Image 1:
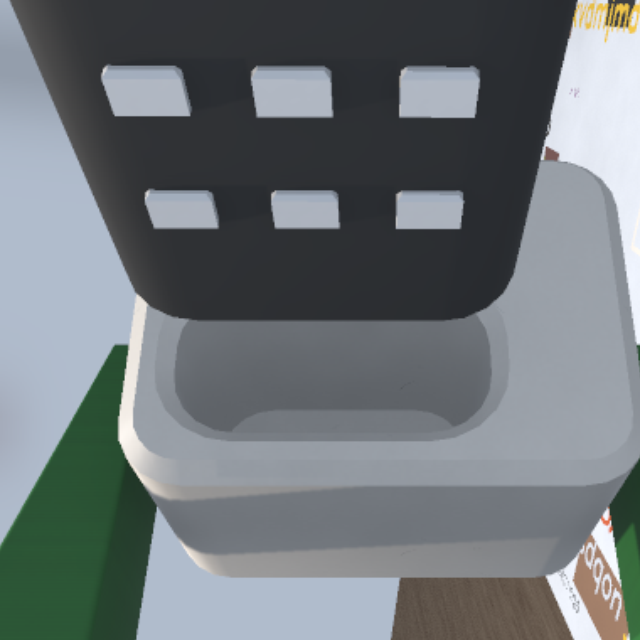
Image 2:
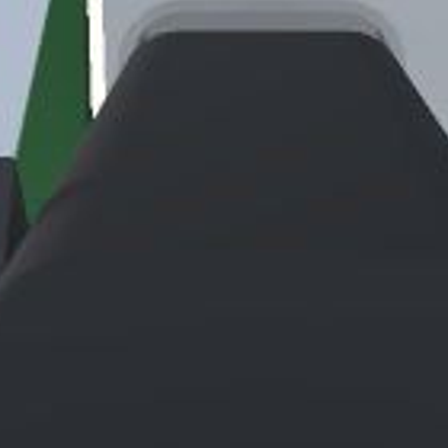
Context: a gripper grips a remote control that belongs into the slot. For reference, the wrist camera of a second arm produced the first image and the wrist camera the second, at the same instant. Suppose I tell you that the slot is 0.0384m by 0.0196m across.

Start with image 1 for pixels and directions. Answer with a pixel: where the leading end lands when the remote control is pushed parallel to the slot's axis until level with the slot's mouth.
[332, 352]
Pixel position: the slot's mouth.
[332, 351]
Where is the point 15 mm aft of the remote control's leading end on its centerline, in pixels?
[312, 131]
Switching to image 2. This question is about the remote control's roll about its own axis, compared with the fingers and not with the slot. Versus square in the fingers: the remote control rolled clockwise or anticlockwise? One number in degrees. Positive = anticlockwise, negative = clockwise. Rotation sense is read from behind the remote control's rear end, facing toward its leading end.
0
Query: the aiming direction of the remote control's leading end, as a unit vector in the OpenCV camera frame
[-0.03, -0.28, 0.96]
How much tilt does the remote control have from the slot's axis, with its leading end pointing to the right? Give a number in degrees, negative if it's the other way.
0
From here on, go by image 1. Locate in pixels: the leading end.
[321, 240]
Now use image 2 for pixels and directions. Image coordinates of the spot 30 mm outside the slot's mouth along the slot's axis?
[262, 110]
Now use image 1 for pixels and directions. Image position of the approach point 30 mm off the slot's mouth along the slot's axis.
[316, 187]
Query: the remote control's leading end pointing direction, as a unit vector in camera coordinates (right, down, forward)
[-0.01, 0.44, 0.90]
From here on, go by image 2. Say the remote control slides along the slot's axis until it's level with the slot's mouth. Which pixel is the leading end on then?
[262, 80]
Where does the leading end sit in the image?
[262, 102]
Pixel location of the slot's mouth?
[262, 80]
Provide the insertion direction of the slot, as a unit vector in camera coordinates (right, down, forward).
[-0.03, -0.28, 0.96]
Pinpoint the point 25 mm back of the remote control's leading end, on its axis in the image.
[263, 131]
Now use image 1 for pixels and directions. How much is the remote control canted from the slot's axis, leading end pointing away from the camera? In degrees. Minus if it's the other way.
0
